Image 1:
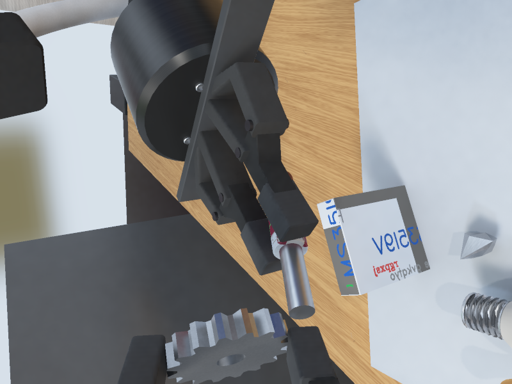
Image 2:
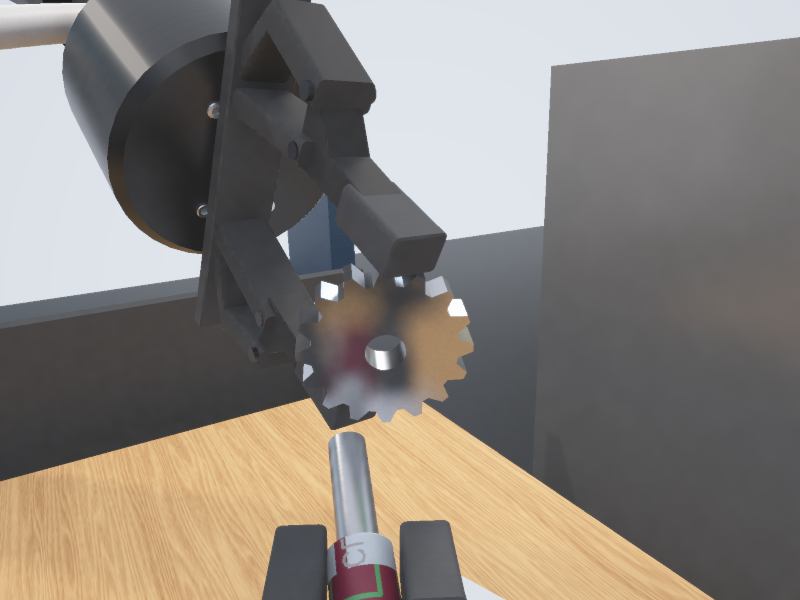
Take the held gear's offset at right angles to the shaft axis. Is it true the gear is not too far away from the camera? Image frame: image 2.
Yes
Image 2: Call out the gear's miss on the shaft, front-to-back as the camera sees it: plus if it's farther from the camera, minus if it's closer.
-24 mm
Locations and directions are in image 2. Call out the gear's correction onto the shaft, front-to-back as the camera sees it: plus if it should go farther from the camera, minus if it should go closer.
+24 mm
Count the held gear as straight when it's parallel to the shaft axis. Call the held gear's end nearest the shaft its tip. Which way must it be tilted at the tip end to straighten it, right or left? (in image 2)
right
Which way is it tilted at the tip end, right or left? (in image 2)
left
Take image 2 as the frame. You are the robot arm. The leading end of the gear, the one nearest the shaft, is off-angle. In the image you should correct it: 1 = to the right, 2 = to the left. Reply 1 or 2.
1
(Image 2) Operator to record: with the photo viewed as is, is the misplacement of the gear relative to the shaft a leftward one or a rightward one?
Rightward
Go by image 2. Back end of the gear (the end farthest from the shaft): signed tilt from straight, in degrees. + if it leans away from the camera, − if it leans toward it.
12°
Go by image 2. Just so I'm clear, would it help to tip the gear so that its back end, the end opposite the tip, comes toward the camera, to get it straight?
Yes
